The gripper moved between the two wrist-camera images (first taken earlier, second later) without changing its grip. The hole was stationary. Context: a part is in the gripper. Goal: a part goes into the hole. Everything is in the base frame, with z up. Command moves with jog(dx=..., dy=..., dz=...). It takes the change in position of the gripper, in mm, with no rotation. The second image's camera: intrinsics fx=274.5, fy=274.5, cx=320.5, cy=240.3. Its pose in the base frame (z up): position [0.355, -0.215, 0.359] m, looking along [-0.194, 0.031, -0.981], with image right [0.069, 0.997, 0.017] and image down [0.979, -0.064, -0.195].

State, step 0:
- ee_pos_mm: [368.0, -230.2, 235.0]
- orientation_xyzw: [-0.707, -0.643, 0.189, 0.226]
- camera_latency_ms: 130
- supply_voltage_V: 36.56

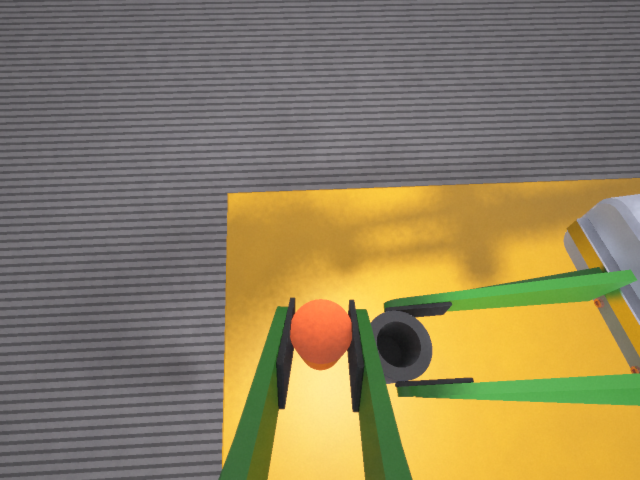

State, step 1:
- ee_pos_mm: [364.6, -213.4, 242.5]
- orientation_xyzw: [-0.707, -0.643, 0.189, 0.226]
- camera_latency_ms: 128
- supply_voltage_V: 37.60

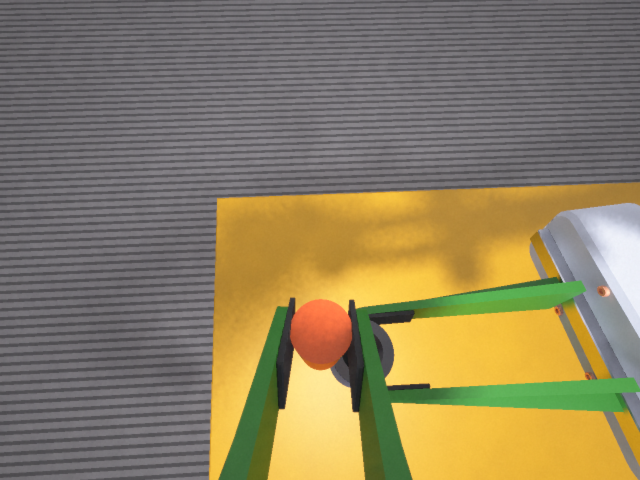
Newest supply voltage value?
37.60 V

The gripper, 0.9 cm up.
jog(dx=0.0, dy=0.0, dz=9.0)

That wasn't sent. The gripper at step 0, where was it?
[368.0, -230.2, 235.0]

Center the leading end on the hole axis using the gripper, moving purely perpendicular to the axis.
jog(dx=1.2, dy=20.8, dz=0.4)
